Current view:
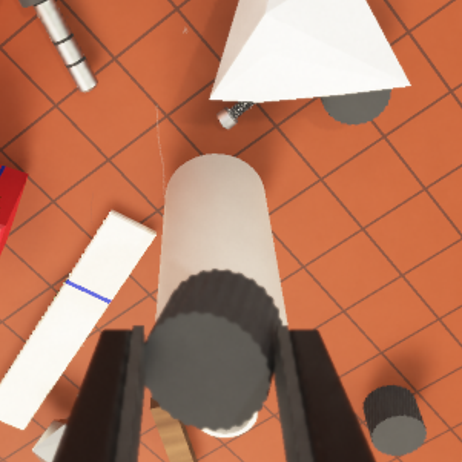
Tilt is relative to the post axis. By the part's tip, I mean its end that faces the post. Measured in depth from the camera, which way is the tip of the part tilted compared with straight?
Away from the camera
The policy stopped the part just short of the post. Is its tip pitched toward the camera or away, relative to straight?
Its tip is pitched away from the camera.
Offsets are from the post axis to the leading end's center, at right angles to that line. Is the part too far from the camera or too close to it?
Too close to the camera, by 39.3 mm.
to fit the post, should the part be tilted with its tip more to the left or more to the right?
left
